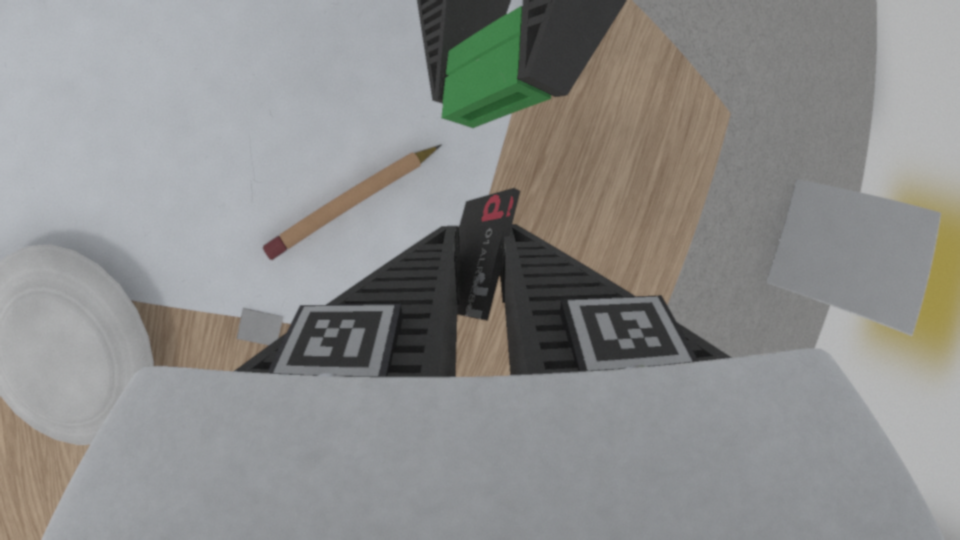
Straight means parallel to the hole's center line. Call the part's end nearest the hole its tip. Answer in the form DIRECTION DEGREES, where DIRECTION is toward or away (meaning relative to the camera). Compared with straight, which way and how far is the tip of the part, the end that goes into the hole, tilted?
away 6

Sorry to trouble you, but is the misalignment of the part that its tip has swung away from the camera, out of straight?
Yes

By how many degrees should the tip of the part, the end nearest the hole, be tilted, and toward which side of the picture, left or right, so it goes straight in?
10° to the left

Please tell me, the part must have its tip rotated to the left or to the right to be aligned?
To the left.

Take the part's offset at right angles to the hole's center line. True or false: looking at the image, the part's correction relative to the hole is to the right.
False

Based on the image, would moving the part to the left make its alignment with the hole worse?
No

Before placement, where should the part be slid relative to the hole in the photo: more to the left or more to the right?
It should be slid more to the left.
